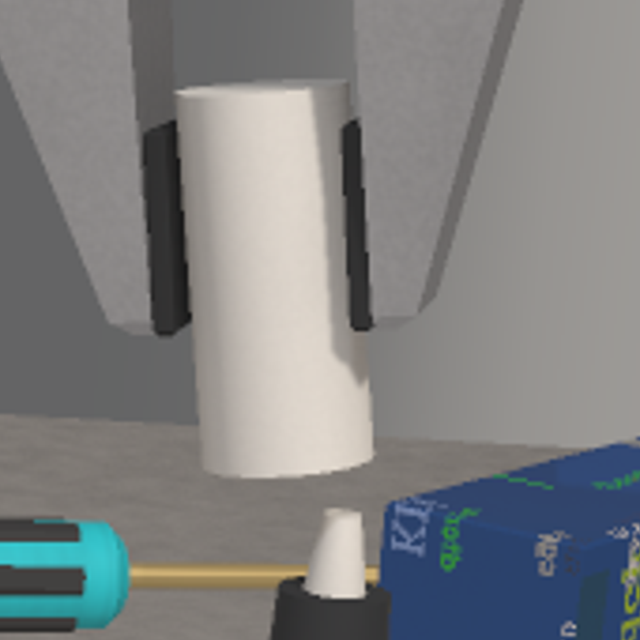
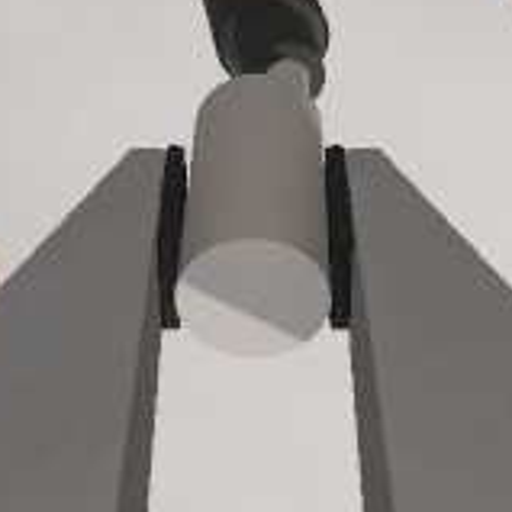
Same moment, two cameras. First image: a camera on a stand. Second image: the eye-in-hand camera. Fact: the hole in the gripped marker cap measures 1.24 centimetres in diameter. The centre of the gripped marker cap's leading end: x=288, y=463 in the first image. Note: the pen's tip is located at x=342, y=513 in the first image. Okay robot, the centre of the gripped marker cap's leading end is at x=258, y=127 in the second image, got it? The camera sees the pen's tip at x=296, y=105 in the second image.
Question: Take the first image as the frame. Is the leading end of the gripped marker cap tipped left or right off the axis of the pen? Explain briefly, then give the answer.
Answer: Leading end at x=288, y=463
30 mm back along its center line: x=265, y=136
If it were straight, that would be at x=320, y=137
The difference has a component of 54.9 px left
At about 11.13 px/mm, that's 54.9 / 11.13 = 4.9 mm
Its tail end leans asin(4.9 / 30) = 9° that way, so its leading end points right
Final answer: Right

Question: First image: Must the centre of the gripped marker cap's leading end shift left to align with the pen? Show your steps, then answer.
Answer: Leading end at x=288, y=463, pen at x=342, y=513
Gap along the axis ≈ 4.0 mm
Pushed straight on, it lands at x=284, y=506
Its miss has a component of 58.7 px left
Scale that way ≈ 10.94 px/mm
Offset = 58.7 / 10.94 = 5.4 mm
Final answer: No

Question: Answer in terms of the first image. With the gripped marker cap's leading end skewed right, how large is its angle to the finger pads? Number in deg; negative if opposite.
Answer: 1

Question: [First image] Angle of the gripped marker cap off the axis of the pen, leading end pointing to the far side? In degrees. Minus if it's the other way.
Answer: -1

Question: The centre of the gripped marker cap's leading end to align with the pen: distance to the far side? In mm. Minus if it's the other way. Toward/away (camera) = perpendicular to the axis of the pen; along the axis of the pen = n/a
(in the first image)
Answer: -0.5
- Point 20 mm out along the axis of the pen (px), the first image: x=364, y=298
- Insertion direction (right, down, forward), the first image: [-0.10, 0.98, 0.17]
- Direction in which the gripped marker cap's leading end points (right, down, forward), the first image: [0.07, 0.99, 0.15]
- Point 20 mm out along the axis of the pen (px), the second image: x=326, y=190
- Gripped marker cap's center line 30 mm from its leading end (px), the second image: x=253, y=274
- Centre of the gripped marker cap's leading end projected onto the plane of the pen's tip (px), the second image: x=254, y=111
